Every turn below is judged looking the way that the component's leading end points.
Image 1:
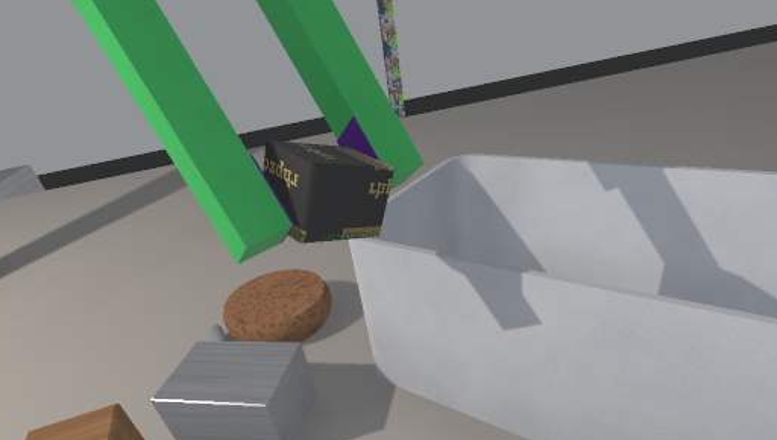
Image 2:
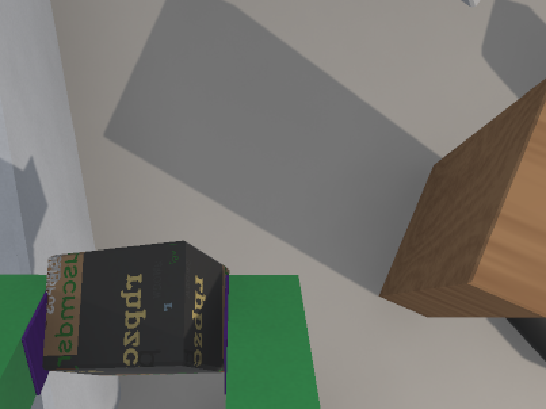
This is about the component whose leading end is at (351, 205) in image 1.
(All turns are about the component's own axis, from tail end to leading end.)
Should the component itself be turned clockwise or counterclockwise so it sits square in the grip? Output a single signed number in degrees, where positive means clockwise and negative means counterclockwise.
21
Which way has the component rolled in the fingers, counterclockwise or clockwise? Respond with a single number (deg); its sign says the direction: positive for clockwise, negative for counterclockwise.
-21
